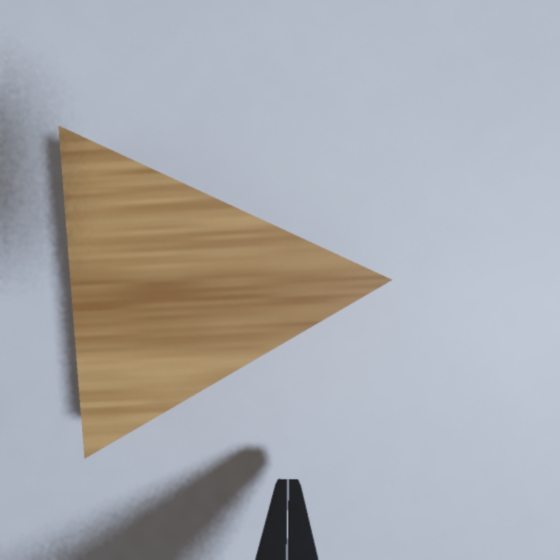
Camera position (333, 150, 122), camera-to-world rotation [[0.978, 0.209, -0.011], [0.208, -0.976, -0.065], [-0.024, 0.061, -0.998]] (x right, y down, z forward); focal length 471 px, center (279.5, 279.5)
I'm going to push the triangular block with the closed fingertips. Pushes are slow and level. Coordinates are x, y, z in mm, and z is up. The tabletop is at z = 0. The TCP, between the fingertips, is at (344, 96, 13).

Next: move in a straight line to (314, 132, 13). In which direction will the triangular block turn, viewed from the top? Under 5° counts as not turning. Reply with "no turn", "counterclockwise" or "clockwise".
no turn
